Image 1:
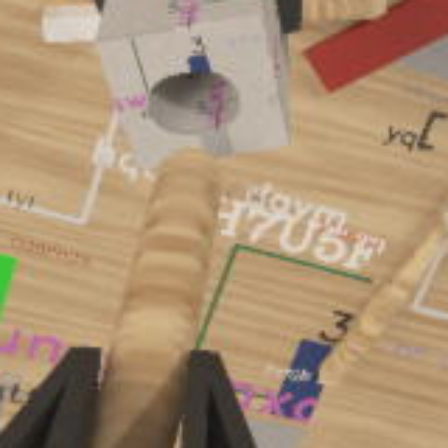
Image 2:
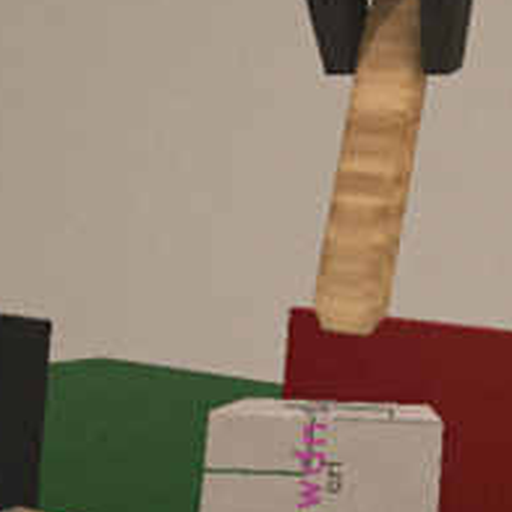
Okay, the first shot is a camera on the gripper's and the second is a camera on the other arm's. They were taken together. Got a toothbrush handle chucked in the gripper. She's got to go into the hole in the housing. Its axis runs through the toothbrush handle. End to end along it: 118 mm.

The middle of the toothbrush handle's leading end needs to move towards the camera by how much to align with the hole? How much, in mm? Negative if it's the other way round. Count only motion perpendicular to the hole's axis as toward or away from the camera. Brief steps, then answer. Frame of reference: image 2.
Image 2: leading end at (345, 332), hole at (339, 407)
Image 1: leading end at (194, 158), hole at (193, 103)
Let g be the gap along the axis, d the offset away from image 2's camera, and s the offset to the right in image 2
s ≈ 0.0 mm
In image 2 it looks 11.2 mm out along the axis: 1.0 g + 0.06 d = 11.2
In image 1 it looks 9.3 mm out along the axis: 0.61 g + 0.74 d + 0.27 s = 9.3
Solving: g = 11.0 mm, d = 3.5 mm
So: 3.5
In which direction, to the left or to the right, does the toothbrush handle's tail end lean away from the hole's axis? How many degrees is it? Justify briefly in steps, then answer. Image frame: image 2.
Leading end at (345, 332)
50 mm back along its center line: (400, 24)
If it were straight, that would be at (368, 14)
The difference has a component of 32.1 px to the right
At about 6.37 px/mm, that's 32.1 / 6.37 = 5.0 mm
Its tail end leans asin(5.0 / 50) = 6° that way, so its leading end points to the left
So: right, 6°
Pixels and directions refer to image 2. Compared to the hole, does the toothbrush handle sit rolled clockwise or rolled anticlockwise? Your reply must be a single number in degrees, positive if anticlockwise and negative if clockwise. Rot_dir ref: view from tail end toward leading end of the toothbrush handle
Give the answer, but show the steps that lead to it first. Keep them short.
Across its leading end, its midline runs from (324, 329) to (367, 334)
Matched to the hole, that would run from (322, 328) to (368, 335)
So it's rolled about 18° clockwise
So: -18
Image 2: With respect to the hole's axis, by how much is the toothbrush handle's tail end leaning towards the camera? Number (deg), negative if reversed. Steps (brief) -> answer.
Leading end at (345, 332)
50 mm back along its center line: (400, 24)
If it were straight, that would be at (368, 14)
The difference has a component of 4.2 px further from the camera
At about 2.24 px/mm, that's 4.2 / 2.24 = 1.9 mm
Its tail end leans asin(1.9 / 50) = 2° that way, so its leading end points nearer to the camera
So: -2
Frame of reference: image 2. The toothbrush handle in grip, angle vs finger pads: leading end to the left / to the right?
left
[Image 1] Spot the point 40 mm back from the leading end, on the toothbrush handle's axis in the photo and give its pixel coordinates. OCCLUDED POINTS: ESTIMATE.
(148, 368)
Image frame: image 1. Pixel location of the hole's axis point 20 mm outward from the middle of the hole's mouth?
(185, 180)
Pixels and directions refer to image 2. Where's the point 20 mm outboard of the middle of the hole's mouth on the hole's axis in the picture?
(349, 270)
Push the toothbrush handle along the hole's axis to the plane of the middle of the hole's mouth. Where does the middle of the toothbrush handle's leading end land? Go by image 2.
(340, 406)
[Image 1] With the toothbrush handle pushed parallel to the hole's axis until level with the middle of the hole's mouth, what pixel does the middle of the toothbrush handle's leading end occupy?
(198, 118)
